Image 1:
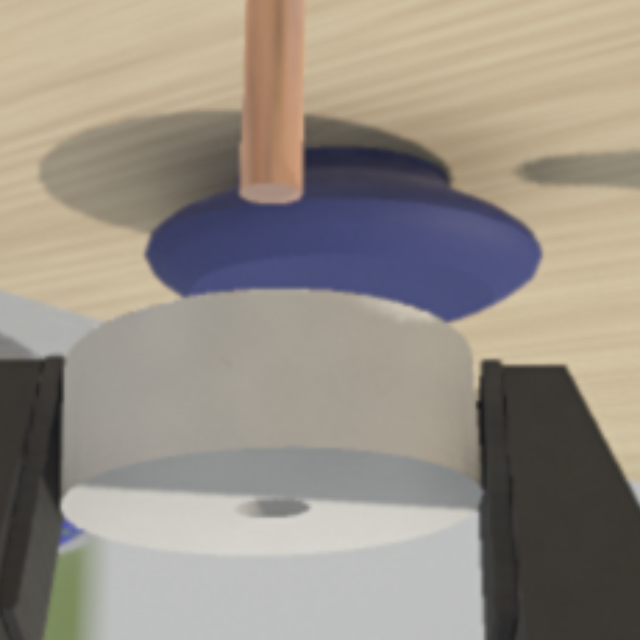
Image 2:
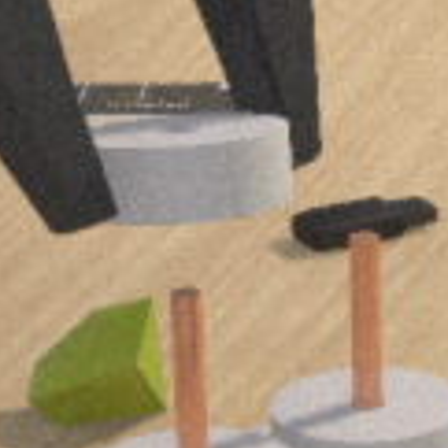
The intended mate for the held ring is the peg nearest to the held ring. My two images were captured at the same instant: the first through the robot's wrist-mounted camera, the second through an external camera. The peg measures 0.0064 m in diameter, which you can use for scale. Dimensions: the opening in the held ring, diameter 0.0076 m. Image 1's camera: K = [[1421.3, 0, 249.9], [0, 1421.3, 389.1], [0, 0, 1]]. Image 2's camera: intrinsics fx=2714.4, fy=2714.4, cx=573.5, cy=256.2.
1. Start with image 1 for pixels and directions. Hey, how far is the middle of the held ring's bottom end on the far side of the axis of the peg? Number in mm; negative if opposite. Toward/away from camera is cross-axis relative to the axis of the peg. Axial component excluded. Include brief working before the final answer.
Image 1: leading end at (268, 368), peg at (270, 193)
Image 2: leading end at (186, 205), peg at (186, 293)
Let g be the gap along the axis, d the offset away from image 1's camera, and s the offset to the right in image 1
s ≈ 0.2 mm
In image 1 it looks 17.8 mm out along the axis: 0.94 g + 0.33 d = 17.8
In image 2 it looks 17.0 mm out along the axis: 0.94 g - 0.29 d + 0.19 s = 17.0
Solving: g = 18.5 mm, d = 1.4 mm
Answer: 1.4
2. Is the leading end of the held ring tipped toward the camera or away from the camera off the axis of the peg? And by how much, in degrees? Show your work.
Leading end at (268, 368)
10 mm back along its center line: (270, 462)
If it were straight, that would be at (265, 465)
The difference has a component of 2.0 px toward the camera
At about 1.43 px/mm, that's 2.0 / 1.43 = 1.4 mm
Its rear end leans asin(1.4 / 10) = 8° that way, so its leading end points away from the camera
Answer: 8° away
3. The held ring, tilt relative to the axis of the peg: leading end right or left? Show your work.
Leading end at (268, 368)
10 mm back along its center line: (270, 462)
If it were straight, that would be at (265, 465)
The difference has a component of 4.7 px right
At about 9.95 px/mm, that's 4.7 / 9.95 = 0.5 mm
Its rear end leans asin(0.5 / 10) = 3° that way, so its leading end points left
Answer: left
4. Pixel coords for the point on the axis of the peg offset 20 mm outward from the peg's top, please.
(265, 381)
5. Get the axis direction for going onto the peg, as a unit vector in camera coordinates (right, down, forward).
[0.03, -0.98, 0.19]
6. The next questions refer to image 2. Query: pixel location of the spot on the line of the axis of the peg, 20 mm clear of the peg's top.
(181, 196)
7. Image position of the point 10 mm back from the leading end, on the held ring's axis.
(182, 154)
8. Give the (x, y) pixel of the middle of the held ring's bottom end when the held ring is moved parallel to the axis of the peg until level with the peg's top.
(190, 294)
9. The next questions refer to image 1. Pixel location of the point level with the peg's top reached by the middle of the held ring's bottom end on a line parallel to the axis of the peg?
(272, 197)
